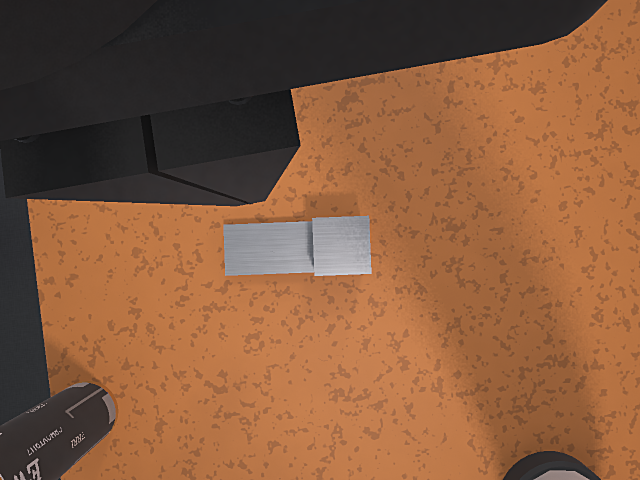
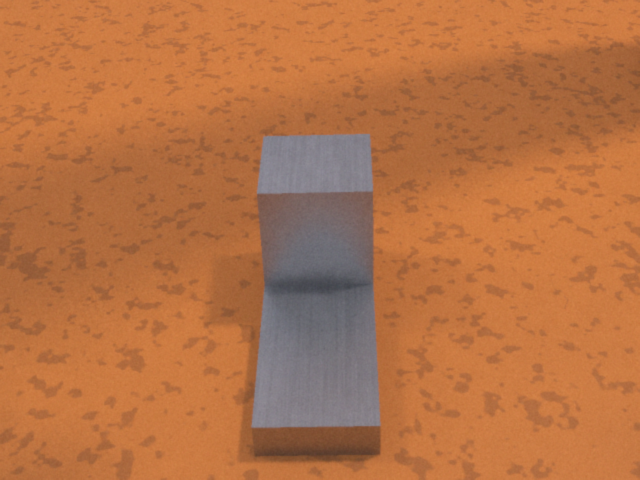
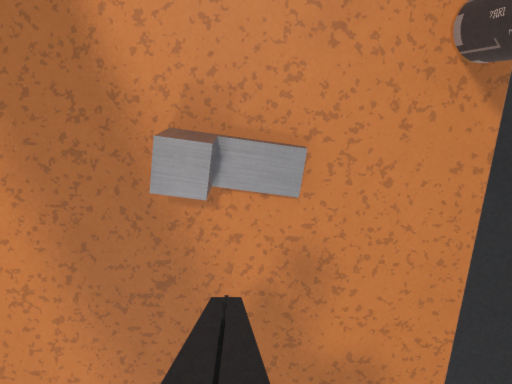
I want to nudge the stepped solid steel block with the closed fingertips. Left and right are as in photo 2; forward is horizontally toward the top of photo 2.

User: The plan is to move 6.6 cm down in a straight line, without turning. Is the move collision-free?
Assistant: Yes
